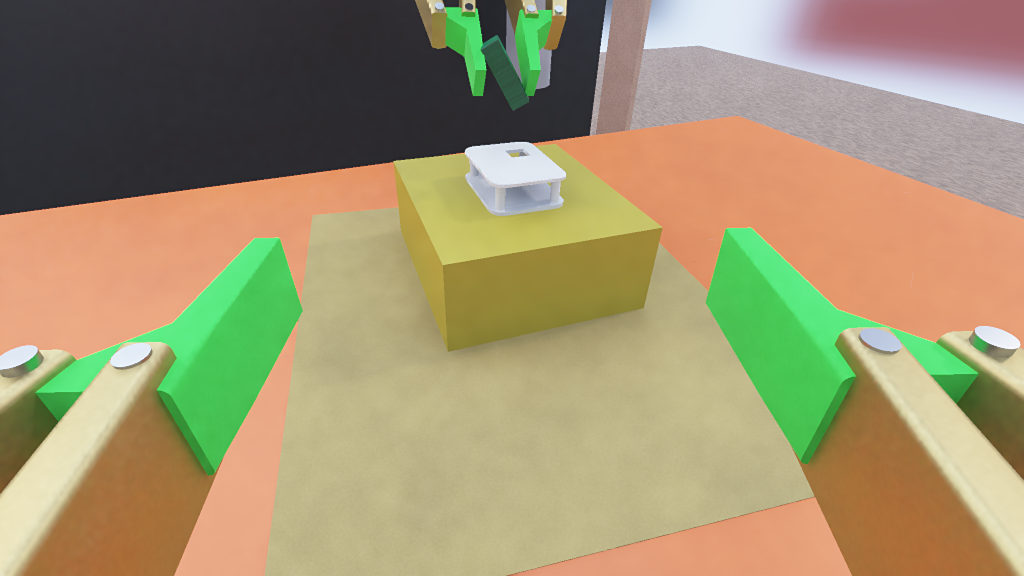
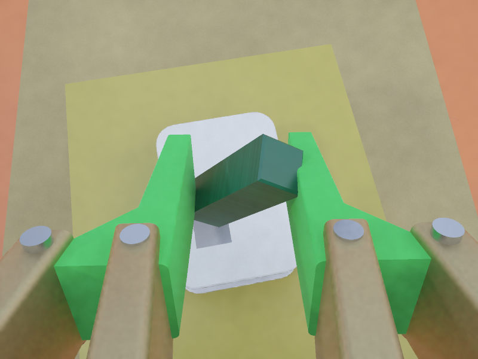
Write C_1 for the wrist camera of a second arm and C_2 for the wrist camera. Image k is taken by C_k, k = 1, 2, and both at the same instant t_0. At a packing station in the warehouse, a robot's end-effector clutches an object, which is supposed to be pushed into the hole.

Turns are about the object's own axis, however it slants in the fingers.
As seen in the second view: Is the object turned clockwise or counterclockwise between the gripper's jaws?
Clockwise
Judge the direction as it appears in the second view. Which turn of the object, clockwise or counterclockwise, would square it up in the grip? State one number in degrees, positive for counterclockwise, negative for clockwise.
9.8
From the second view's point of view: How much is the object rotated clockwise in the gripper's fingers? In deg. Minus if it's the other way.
9.8
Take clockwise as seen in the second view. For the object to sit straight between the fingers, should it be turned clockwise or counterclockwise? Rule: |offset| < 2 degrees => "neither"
Counterclockwise
